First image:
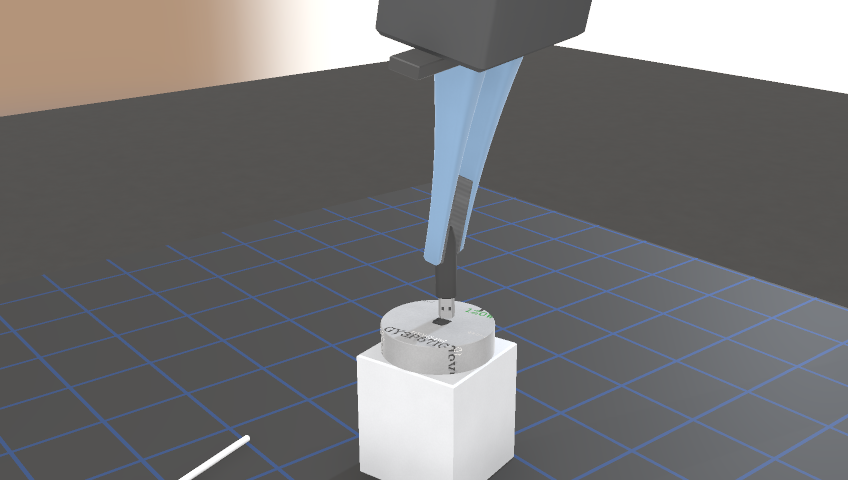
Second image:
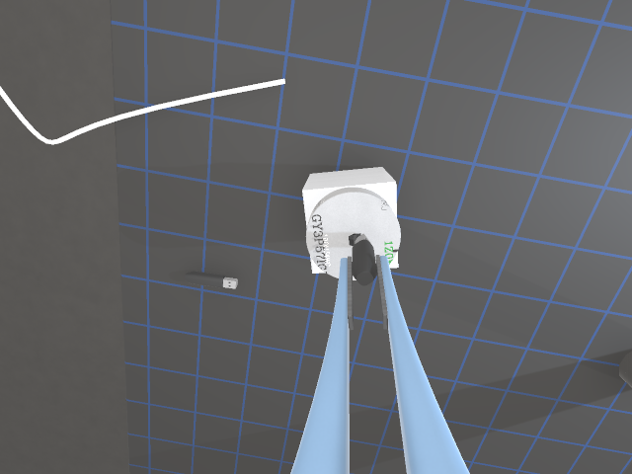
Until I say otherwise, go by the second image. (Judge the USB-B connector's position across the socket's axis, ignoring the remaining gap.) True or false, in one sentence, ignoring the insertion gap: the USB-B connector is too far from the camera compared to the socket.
True, it is too far from the camera.
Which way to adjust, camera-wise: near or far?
Near.
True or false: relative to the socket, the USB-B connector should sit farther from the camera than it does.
False
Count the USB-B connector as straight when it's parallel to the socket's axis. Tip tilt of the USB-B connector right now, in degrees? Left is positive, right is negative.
-3°
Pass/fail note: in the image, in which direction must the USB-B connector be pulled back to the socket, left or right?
Left
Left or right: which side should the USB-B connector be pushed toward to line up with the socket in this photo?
left
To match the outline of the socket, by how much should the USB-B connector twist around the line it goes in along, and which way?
Clockwise, 31°.
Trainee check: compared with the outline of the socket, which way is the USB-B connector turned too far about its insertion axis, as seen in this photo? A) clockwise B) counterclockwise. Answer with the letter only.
B
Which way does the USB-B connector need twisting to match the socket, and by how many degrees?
Clockwise, 31°
